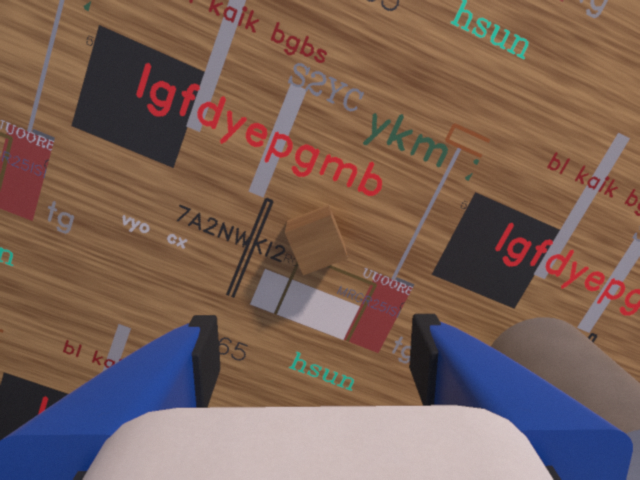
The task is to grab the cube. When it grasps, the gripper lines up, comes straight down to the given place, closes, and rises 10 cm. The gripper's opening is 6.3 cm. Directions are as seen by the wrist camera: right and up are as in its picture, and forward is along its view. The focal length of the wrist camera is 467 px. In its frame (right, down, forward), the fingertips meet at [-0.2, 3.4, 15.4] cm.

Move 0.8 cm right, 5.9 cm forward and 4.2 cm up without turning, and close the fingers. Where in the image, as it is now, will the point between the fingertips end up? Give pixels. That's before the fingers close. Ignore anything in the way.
[333, 221]

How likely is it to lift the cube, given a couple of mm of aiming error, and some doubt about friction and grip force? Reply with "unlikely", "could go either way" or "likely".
likely

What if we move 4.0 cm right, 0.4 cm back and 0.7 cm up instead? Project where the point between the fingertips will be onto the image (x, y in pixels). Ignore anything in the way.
[438, 321]

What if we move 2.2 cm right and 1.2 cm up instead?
[382, 305]

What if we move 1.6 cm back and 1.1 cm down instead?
[314, 392]

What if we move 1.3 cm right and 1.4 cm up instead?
[355, 298]

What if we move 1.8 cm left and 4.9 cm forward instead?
[274, 318]

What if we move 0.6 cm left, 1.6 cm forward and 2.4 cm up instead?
[298, 265]

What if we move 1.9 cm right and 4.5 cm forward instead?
[361, 319]
